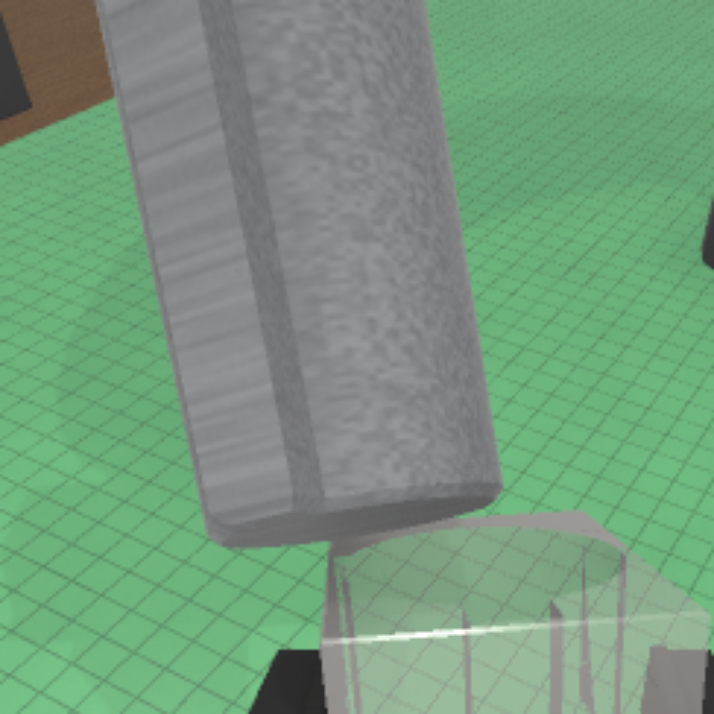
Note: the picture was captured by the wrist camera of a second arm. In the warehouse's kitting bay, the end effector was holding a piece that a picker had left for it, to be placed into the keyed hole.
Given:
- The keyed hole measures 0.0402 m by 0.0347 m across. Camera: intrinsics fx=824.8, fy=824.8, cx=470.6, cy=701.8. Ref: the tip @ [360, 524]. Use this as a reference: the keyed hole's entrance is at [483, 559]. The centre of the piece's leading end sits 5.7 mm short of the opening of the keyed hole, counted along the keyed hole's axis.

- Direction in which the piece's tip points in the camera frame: [0.17, 0.98, 0.13]
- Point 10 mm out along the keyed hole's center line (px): [480, 476]
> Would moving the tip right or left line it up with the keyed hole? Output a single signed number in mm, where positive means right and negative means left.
14
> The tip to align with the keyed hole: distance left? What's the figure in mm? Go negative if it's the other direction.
-14
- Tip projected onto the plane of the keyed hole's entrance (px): [364, 571]
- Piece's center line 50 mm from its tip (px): [274, 59]
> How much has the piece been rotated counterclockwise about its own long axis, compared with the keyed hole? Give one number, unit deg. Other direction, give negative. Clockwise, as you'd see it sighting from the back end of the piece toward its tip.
-24
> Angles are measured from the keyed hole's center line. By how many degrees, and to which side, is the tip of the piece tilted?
7° to the right
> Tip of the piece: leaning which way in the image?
Right
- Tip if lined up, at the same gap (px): [481, 513]
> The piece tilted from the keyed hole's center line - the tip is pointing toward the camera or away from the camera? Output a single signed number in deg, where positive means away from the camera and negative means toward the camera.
-18
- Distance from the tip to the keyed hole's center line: 15 mm
